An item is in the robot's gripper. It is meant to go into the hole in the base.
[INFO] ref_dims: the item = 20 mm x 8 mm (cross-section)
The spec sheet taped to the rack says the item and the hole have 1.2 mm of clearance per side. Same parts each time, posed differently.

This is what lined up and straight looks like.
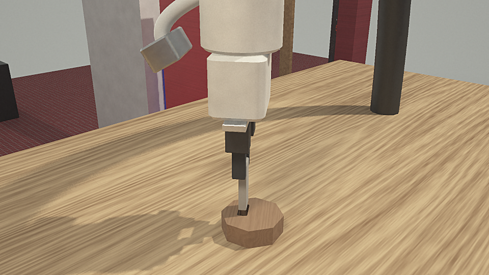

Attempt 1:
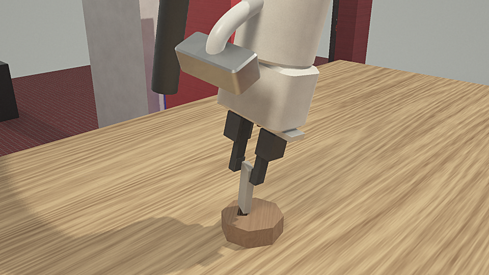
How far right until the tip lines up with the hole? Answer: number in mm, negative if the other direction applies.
-0.4
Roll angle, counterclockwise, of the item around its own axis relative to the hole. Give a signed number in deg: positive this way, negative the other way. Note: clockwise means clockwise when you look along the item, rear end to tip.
+26
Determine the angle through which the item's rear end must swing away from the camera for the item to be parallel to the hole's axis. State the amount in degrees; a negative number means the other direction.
+2
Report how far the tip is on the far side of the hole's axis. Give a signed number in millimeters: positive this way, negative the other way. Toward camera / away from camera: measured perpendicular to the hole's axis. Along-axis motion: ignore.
0.0
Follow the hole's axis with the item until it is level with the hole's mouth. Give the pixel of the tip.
(243, 209)
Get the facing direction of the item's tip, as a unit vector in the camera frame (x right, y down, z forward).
[-0.10, 0.90, 0.42]

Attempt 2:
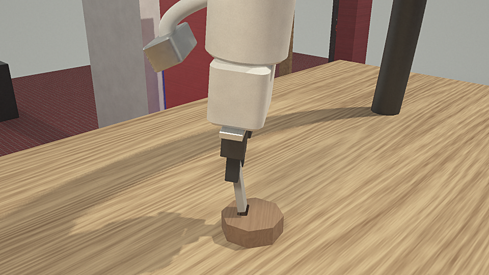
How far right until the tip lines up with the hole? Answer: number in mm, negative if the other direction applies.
+0.7
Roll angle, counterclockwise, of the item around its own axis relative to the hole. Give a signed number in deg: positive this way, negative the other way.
+2
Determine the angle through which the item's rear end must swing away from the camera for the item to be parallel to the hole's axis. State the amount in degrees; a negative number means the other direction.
-9
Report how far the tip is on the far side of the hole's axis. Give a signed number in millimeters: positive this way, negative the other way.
-4.2
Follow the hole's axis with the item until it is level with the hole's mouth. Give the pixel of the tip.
(242, 212)
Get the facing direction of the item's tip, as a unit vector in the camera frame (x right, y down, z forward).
[0.14, 0.96, 0.24]

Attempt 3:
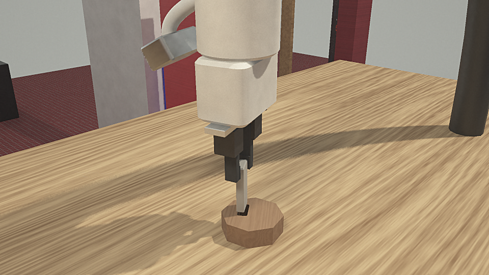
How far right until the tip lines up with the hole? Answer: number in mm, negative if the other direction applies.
+1.5
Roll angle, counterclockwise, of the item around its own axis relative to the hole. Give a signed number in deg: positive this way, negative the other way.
-3
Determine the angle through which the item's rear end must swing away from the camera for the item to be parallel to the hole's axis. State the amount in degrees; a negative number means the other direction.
+2
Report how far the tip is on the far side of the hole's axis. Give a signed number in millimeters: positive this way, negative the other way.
+1.1
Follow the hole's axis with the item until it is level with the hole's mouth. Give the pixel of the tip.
(241, 209)
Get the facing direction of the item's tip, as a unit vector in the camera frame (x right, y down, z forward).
[0.00, 0.91, 0.42]

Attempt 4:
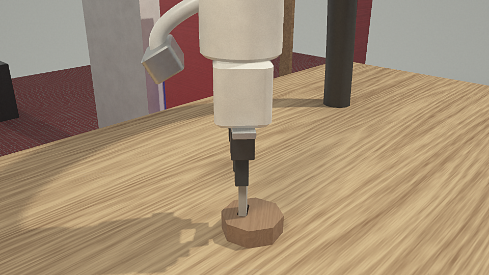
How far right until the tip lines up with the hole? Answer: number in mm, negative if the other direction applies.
+0.4
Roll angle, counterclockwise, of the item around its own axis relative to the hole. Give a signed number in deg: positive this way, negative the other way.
+4
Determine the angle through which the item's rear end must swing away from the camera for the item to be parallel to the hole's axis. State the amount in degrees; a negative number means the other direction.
0
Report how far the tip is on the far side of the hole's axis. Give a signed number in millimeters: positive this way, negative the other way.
-4.1
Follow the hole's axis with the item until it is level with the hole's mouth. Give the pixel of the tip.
(242, 212)
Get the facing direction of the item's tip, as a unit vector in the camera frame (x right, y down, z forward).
[-0.01, 0.92, 0.39]

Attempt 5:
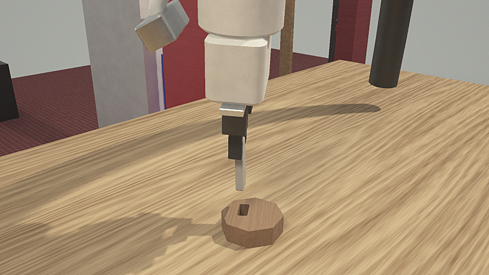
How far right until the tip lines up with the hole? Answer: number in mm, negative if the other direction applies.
+2.6
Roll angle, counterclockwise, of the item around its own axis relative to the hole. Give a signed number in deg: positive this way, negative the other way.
0
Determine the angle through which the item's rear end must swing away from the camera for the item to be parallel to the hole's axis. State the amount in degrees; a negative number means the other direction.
-8
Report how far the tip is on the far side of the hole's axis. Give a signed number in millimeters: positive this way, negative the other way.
+0.3
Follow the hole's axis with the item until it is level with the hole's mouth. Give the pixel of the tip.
(240, 209)
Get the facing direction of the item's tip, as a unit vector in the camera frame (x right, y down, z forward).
[0.02, 0.97, 0.25]

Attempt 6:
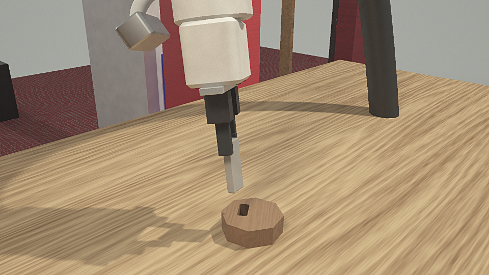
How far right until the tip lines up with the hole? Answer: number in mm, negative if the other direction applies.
+7.6
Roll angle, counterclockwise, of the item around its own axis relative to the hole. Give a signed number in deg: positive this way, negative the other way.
-19
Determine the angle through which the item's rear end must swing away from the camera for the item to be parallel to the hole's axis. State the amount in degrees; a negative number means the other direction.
-11
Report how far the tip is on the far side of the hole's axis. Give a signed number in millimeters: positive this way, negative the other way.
-10.0
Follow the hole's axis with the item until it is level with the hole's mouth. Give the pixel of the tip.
(235, 215)
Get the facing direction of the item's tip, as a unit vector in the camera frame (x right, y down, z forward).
[0.10, 0.97, 0.20]

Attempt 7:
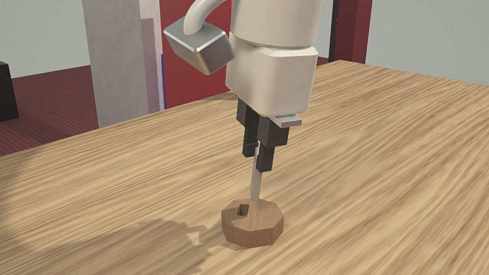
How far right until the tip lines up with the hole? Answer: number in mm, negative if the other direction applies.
-10.8
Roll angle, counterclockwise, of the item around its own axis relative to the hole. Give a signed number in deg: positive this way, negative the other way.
+9
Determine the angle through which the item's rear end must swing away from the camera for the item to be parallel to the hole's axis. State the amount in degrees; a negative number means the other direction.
+5
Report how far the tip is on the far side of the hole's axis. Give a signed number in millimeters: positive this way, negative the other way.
-0.7
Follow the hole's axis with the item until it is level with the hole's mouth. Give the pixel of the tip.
(253, 210)
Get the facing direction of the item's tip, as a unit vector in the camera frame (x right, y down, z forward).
[-0.10, 0.88, 0.46]
